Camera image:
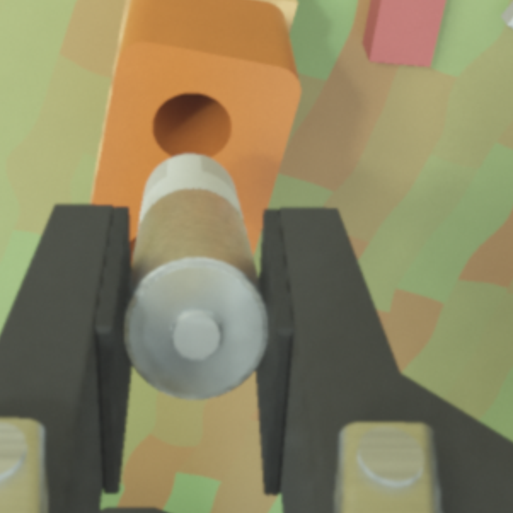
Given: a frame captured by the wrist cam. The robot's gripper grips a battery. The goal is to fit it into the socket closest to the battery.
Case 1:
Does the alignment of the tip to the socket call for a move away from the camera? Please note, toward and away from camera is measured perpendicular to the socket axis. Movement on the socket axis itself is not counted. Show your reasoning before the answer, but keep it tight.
Tip at (190, 198), socket at (192, 127)
Gap along the axis ≈ 32.9 mm
Pushed straight in, it lands at (193, 98)
Its miss has a component of 29.4 px toward the camera
Scale that way ≈ 4.57 px/mm
Offset = 29.4 / 4.57 = 6.4 mm
Answer: Yes

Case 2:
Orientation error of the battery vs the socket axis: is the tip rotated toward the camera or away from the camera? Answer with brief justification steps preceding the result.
If it were straight, the battery would be seen about 35° from end-on
It's seen about 15° from end-on
Its rear end leans 35 - 15 = 20° toward the camera, so its tip points away from the camera
Answer: Away

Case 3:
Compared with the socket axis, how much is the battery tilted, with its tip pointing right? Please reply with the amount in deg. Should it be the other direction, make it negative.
-1
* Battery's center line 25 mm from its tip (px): (192, 249)
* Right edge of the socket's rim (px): (231, 128)
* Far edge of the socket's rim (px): (191, 161)
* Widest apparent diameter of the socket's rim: 80 px
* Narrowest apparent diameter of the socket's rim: 69 px
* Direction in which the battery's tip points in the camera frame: [-0.04, -0.11, 0.99]
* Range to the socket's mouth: 16.4 cm
